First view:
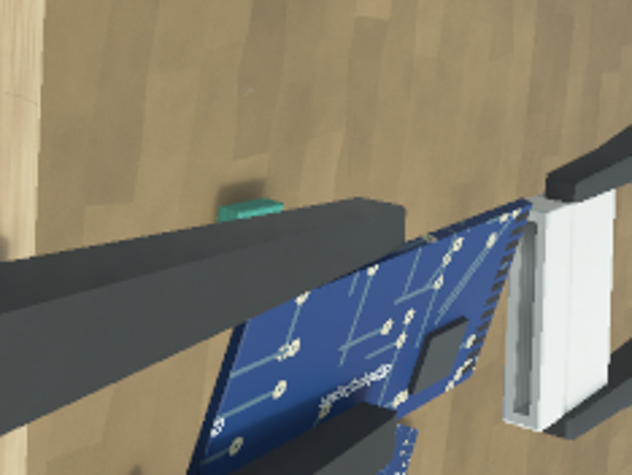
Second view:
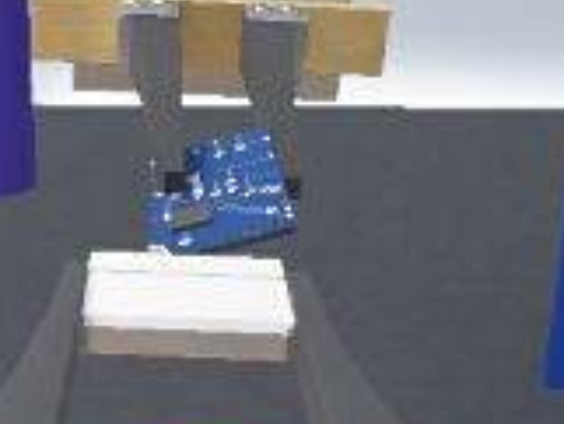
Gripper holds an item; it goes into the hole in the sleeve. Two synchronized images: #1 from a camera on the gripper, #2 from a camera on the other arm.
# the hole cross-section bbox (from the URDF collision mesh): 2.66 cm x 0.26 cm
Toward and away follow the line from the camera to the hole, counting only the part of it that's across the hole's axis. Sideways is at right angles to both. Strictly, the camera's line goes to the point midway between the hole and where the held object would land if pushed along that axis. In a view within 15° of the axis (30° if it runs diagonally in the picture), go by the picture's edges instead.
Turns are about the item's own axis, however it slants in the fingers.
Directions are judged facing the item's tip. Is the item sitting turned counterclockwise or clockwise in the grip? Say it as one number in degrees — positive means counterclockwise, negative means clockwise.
18
